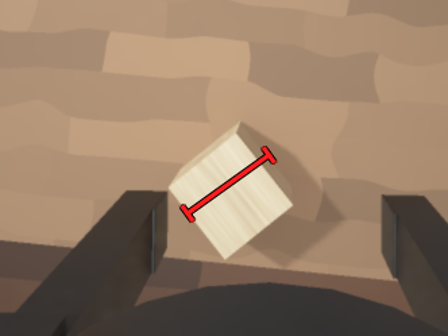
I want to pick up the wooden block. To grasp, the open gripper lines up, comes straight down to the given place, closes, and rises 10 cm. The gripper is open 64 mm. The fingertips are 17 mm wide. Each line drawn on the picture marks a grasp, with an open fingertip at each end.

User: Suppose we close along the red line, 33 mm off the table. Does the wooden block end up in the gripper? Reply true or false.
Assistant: true
